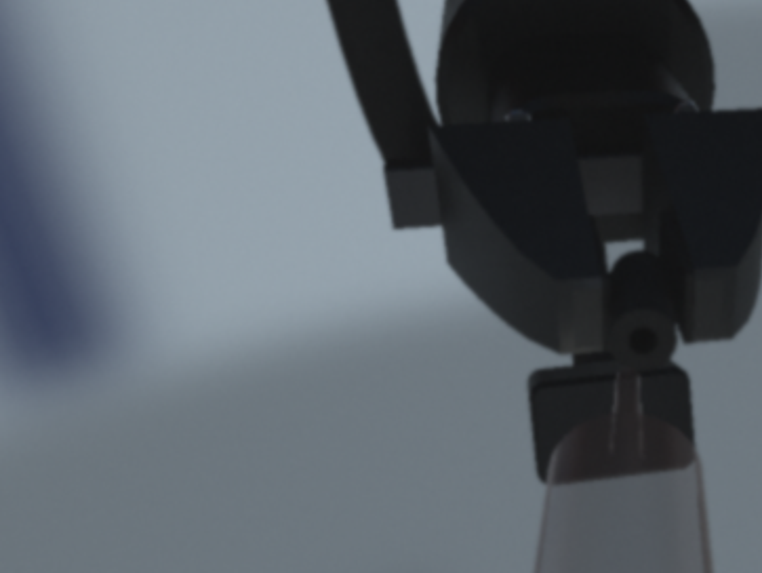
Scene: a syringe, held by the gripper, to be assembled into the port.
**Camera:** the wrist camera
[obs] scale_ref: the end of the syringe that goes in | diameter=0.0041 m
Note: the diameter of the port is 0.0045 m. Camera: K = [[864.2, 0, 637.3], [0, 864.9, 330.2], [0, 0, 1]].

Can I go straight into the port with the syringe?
Not yet. Tilt the syringe's back end 2 degrees to the near side, pivoting on its tip. Move the syringe 2.5 mm right and 0.7 mm to the near side. Then push it straight in.
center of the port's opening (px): (643, 340)
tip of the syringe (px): (627, 376)
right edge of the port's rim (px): (658, 340)
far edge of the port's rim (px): (643, 354)
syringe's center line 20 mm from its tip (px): (626, 461)
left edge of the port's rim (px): (628, 341)
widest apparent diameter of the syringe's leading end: 23 px
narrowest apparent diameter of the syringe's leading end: 19 px
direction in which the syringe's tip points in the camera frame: [0.00, -0.47, 0.88]
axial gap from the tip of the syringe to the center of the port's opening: 9.5 mm
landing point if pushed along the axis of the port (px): (626, 345)
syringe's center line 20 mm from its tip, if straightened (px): (630, 456)
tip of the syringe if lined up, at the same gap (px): (645, 371)
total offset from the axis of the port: 2.6 mm
